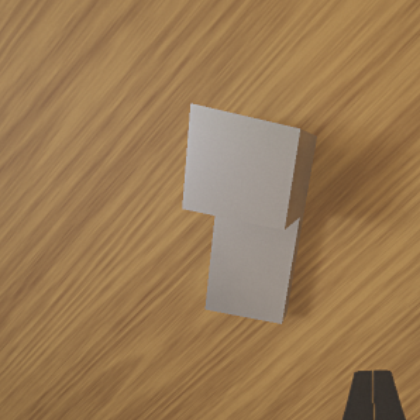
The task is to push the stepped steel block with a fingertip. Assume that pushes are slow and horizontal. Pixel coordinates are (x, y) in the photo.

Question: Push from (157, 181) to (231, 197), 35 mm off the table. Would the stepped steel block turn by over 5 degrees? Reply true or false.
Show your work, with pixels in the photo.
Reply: In the photo, it goes mostly right.
The center of mass is at (256, 198). Projected to the push's height, it's at (248, 200).
The push's line passes through the center of mass.
Pushing right, through the center of mass, slides it with almost no turn.
Answer: false
